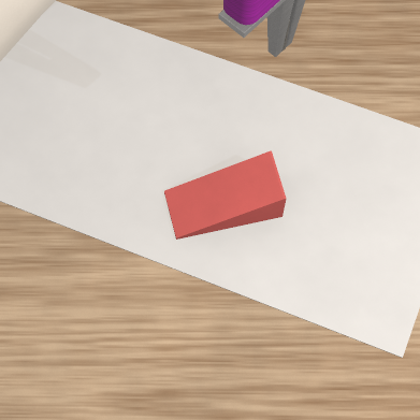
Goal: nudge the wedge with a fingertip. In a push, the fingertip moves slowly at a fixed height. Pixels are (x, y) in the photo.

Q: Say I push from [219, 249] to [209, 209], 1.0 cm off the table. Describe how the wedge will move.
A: It slides, and turns clockwise by about 25° (seen from above).
